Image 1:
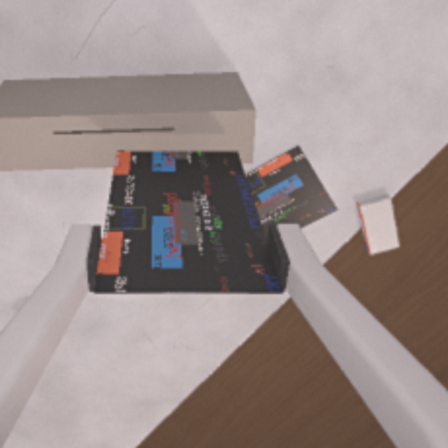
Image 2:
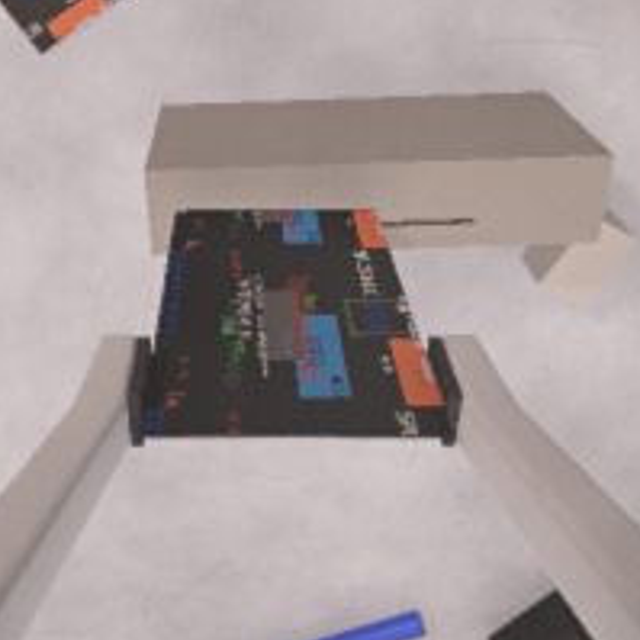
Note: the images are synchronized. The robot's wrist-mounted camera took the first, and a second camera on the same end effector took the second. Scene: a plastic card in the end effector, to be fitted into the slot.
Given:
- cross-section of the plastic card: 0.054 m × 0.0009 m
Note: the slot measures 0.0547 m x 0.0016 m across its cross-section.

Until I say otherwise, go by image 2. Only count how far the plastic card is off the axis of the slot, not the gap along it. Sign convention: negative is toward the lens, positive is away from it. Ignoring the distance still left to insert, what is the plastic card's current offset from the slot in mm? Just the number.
-13.4

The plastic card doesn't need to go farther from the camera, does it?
Yes, it does.

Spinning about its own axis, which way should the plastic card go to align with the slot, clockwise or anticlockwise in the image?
It should go anticlockwise.

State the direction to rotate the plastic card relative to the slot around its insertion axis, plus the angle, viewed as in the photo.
counterclockwise, 2.1°

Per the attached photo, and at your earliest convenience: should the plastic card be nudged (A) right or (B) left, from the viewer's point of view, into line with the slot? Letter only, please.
A

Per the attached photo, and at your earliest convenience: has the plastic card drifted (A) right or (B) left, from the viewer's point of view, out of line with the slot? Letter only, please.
B
